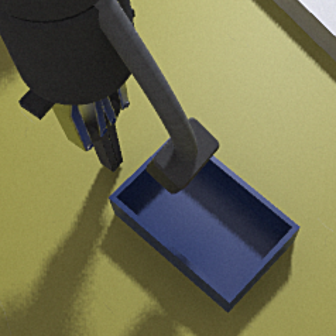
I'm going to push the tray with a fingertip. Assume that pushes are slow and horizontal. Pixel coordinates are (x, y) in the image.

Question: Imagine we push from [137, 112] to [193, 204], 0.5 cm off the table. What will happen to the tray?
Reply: It slides along with almost no turn.
